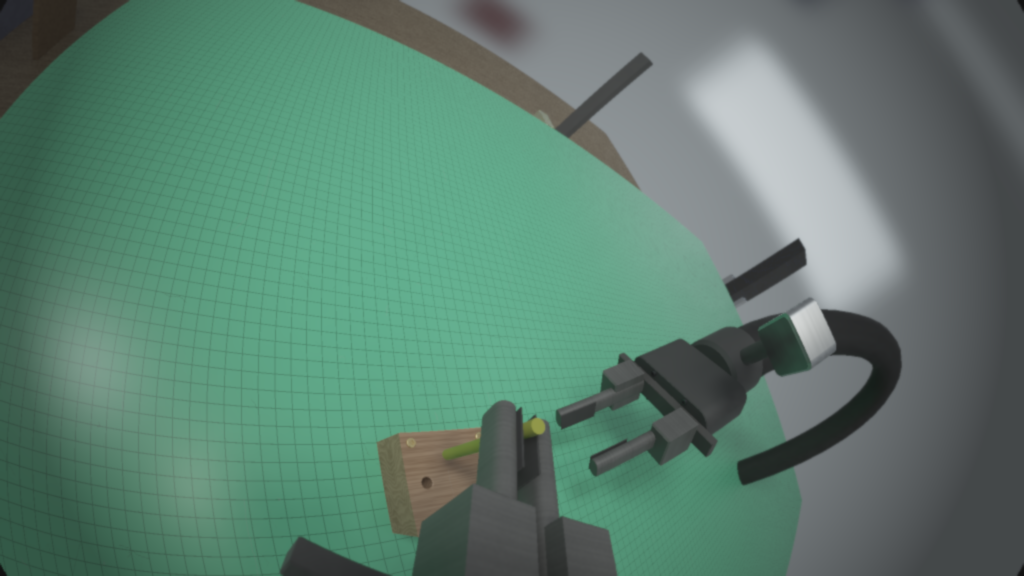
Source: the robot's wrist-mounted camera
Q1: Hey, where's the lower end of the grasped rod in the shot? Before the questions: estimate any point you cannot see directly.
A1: [447, 454]
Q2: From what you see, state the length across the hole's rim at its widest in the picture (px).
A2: 12 px
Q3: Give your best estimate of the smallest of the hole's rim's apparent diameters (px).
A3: 10 px
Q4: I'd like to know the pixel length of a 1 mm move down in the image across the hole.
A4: 2.0
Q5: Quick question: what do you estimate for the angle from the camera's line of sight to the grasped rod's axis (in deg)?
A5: 25 degrees
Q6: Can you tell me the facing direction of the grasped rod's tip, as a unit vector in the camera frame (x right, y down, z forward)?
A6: [-0.55, 0.49, 0.67]
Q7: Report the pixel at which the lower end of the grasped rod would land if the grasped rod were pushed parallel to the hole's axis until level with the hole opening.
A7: [435, 457]
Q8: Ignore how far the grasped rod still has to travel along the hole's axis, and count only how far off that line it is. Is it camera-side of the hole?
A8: No.
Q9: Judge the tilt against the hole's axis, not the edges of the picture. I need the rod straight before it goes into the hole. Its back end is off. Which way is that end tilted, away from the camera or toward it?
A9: Toward the camera.
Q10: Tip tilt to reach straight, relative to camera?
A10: 7° toward the camera.
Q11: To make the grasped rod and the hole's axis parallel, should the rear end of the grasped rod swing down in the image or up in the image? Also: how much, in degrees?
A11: 0 degrees
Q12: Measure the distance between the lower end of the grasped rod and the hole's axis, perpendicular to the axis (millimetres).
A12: 14.2 mm
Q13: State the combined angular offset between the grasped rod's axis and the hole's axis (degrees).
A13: 7 degrees
